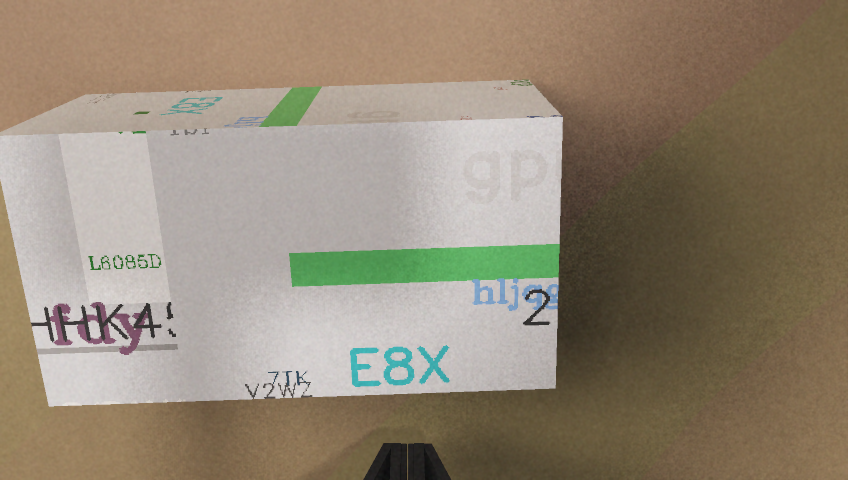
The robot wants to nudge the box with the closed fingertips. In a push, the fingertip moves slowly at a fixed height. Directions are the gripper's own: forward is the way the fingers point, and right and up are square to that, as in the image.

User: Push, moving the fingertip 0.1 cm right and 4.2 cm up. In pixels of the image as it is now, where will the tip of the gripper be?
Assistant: [416, 252]

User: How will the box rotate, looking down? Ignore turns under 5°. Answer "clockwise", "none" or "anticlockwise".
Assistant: anticlockwise

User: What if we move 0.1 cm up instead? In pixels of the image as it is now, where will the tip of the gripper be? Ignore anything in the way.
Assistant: [407, 457]
